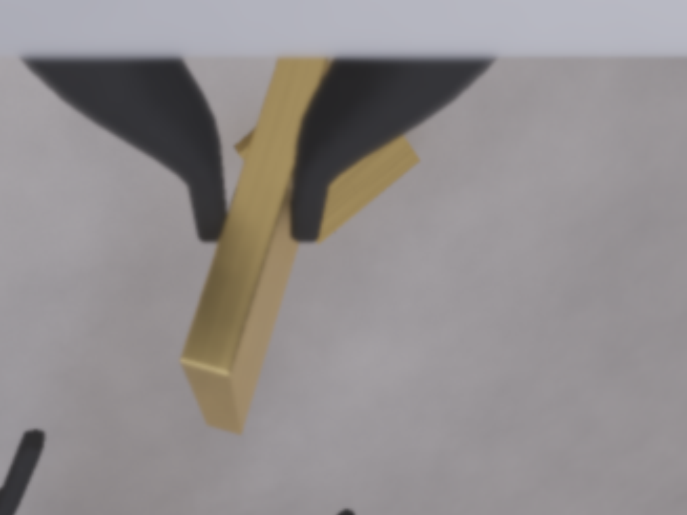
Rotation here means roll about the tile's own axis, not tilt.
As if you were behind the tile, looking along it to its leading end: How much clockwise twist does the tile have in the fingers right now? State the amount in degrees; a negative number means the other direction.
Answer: +16

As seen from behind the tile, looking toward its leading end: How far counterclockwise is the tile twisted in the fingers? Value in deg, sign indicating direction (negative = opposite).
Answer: -16

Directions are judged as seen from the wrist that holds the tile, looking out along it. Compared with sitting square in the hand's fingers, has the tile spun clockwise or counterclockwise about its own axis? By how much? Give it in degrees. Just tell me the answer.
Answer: 16° clockwise

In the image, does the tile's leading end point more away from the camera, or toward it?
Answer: Away
